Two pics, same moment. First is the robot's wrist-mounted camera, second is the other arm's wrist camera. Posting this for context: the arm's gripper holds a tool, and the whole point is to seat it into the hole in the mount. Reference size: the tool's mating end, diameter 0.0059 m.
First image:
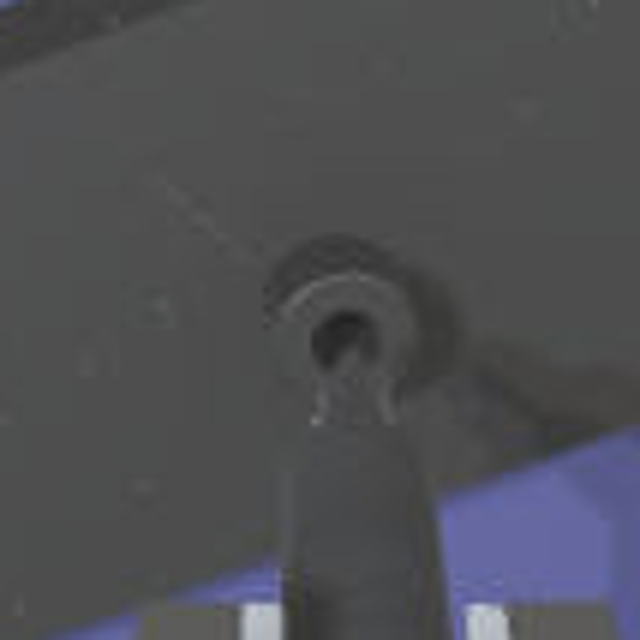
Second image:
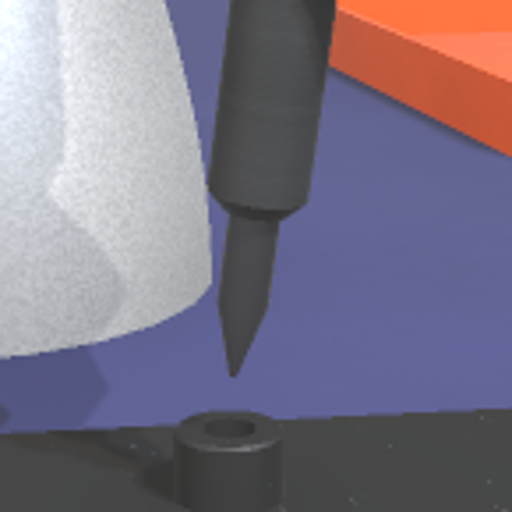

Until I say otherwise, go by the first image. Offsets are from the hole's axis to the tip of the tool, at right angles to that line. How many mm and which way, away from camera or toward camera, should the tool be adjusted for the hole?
3.0 mm away from the camera.
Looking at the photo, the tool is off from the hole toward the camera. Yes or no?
Yes
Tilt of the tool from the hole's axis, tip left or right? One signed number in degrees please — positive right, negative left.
7
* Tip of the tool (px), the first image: [349, 353]
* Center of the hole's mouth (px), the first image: [347, 342]
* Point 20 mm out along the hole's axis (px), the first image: [384, 457]
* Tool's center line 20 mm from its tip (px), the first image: [357, 473]
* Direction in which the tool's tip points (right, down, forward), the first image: [0.01, -0.42, 0.91]
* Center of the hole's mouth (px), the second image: [229, 428]
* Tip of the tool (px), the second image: [232, 376]
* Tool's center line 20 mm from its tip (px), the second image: [255, 210]
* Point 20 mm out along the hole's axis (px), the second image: [230, 264]
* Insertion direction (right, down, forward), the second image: [-0.04, 0.95, 0.30]
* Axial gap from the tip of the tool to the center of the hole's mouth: 0.75 cm
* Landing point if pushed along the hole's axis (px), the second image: [232, 437]
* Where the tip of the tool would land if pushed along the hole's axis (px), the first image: [337, 313]
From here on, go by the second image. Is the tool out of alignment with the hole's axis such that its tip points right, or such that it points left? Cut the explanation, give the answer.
Left
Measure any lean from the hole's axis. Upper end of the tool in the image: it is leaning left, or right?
right
